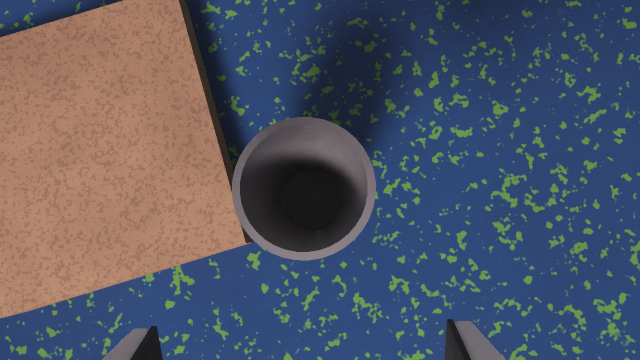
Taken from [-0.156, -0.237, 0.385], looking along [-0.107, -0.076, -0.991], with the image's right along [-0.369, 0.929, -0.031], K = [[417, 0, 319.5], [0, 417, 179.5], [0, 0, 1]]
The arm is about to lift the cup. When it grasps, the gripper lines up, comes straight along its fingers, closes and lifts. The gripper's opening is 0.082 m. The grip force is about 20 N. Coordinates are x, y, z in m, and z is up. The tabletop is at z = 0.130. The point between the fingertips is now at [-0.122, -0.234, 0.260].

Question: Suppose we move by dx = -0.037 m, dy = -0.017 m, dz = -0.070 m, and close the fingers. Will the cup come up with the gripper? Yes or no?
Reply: Yes

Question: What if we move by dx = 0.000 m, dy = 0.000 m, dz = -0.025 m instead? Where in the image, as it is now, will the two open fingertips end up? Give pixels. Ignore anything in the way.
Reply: [191, 329] and [425, 324]

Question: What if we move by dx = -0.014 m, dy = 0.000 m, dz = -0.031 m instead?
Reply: [210, 291] and [435, 285]
